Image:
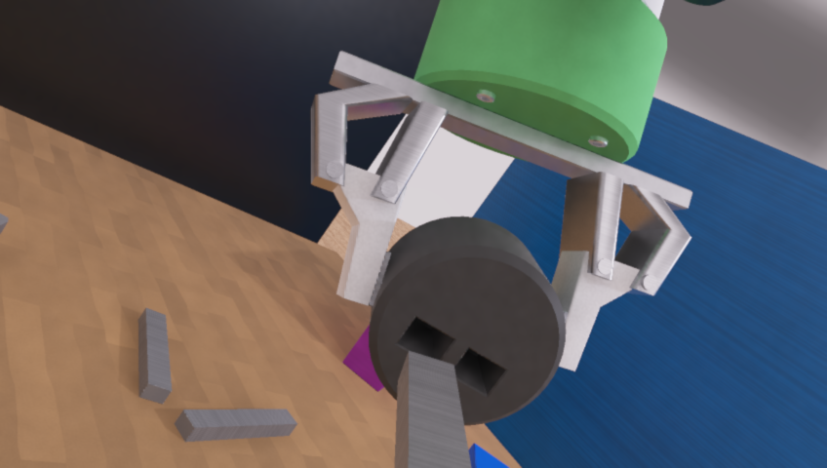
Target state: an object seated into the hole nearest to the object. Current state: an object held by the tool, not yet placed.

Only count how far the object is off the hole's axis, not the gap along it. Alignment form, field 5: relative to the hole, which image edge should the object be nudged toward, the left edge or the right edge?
Right edge
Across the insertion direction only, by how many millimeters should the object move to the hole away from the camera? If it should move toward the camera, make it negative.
-1.6 mm
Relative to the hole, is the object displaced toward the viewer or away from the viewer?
Away from the viewer
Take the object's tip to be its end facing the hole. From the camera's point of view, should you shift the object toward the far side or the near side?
The near side
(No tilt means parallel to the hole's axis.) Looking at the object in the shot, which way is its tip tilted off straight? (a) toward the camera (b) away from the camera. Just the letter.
b
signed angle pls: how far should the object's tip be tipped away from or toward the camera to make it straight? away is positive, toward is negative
-5°
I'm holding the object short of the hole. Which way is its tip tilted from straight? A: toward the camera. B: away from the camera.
B
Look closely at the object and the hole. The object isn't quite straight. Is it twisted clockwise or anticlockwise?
anticlockwise
